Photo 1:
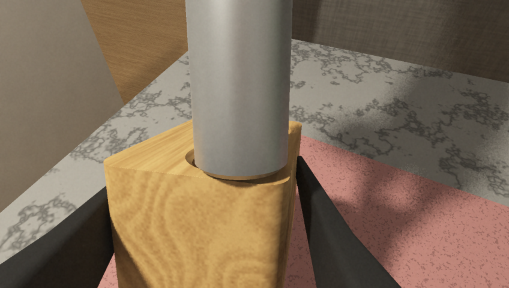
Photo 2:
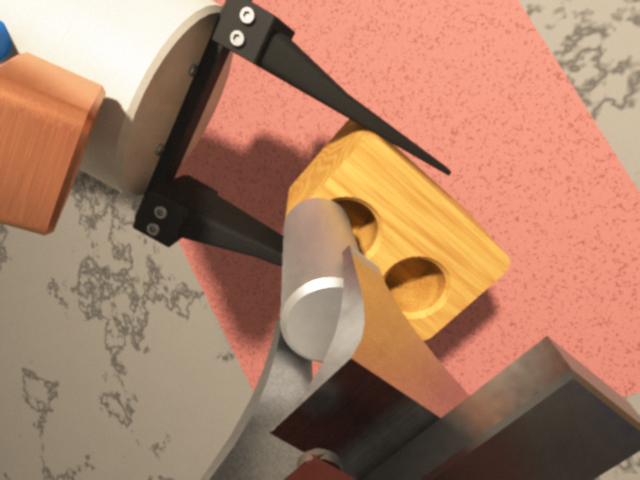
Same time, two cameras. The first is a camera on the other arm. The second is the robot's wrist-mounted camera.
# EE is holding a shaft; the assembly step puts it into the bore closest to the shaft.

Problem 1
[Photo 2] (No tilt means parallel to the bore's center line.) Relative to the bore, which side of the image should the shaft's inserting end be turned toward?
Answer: Right

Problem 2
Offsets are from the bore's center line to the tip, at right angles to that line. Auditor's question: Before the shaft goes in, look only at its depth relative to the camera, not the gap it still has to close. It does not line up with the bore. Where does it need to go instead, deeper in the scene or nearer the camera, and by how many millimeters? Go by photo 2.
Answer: Deeper in the scene, 4.2 mm

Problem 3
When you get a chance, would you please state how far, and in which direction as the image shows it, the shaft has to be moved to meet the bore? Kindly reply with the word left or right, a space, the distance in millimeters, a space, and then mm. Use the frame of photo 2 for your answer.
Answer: right 10.6 mm
